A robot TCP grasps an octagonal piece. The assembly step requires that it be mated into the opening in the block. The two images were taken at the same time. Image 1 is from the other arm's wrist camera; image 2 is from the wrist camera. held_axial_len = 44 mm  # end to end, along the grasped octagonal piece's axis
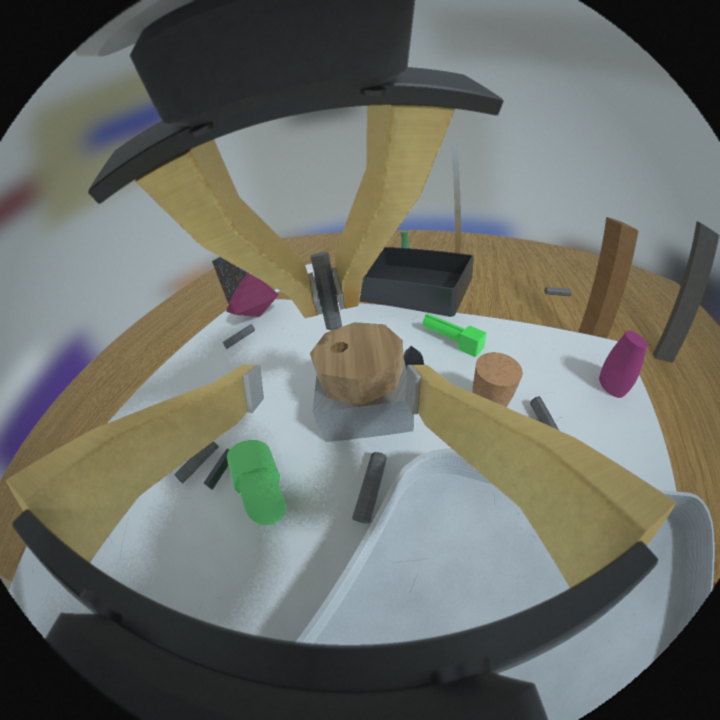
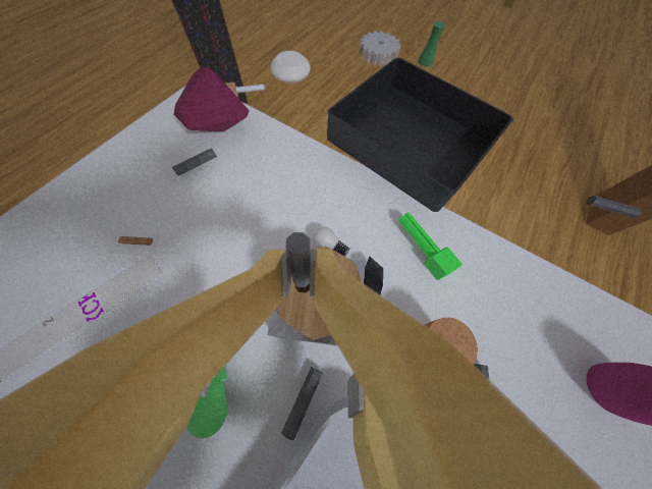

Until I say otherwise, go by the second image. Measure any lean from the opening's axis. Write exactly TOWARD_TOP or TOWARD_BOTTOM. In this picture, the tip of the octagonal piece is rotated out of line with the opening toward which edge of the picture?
TOWARD_BOTTOM

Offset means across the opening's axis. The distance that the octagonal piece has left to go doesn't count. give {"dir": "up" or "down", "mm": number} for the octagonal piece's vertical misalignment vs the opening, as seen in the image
{"dir": "down", "mm": 1.2}

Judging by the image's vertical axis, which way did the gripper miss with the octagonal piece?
Down
